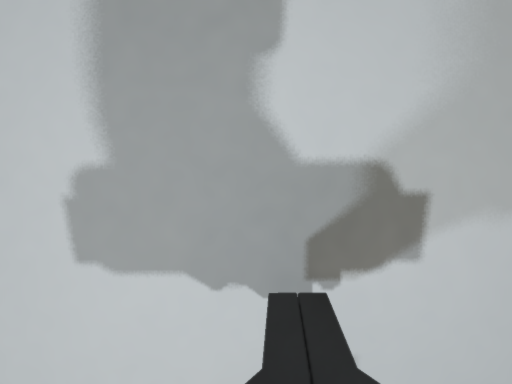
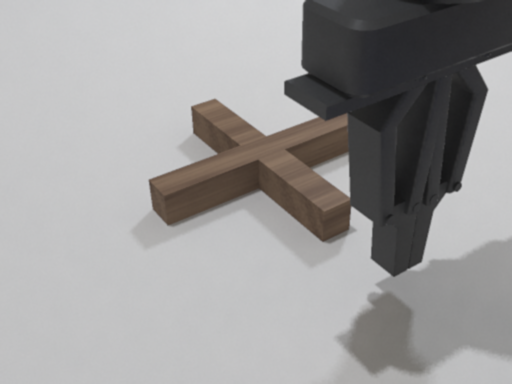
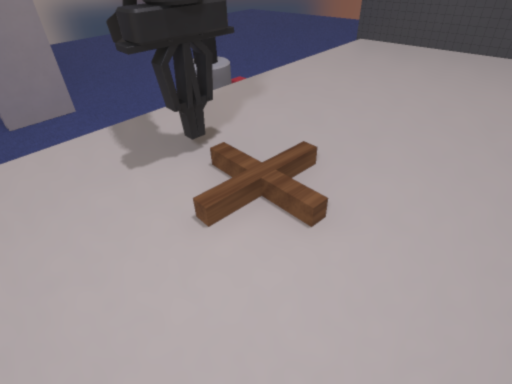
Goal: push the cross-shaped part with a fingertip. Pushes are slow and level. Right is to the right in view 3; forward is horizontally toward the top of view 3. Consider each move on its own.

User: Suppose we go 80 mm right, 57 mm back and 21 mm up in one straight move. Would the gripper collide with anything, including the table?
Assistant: No.

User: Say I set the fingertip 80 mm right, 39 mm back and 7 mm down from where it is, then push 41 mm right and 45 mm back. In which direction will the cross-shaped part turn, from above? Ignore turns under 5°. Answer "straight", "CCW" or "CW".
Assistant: CW

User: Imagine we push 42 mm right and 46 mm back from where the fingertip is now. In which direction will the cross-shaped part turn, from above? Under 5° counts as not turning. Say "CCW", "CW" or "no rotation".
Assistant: no rotation

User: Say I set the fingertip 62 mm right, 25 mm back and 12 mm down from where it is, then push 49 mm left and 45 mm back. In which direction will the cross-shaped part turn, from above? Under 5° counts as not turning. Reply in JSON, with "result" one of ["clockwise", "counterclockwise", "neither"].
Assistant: {"result": "counterclockwise"}

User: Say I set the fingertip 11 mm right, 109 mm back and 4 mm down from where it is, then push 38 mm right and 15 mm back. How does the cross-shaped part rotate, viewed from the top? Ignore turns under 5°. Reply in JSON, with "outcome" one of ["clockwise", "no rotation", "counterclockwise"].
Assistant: {"outcome": "counterclockwise"}

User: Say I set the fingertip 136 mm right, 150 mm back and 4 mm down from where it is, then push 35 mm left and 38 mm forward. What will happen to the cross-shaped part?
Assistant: It slides along with almost no turn.

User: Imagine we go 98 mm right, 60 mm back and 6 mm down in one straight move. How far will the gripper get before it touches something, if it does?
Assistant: About 39 mm

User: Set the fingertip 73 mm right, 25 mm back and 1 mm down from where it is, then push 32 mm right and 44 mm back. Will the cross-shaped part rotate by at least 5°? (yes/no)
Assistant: yes

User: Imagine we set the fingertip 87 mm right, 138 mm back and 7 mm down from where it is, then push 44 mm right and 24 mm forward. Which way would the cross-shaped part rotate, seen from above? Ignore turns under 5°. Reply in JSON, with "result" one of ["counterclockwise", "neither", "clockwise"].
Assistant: {"result": "counterclockwise"}

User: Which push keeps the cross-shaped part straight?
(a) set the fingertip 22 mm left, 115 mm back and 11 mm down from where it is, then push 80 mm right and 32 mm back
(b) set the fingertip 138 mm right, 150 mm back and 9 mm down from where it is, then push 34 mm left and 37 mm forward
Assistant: (b)

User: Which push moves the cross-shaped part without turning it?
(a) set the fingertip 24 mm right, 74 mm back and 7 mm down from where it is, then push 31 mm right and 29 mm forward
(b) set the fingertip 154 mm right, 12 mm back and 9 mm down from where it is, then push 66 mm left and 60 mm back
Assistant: (b)

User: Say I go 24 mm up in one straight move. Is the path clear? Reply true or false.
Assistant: true

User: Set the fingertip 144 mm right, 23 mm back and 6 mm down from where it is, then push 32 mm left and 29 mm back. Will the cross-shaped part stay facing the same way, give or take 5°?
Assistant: Yes

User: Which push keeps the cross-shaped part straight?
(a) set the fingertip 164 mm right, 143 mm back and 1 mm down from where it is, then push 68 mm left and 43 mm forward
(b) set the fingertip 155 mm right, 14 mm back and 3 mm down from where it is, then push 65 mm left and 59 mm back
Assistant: (b)
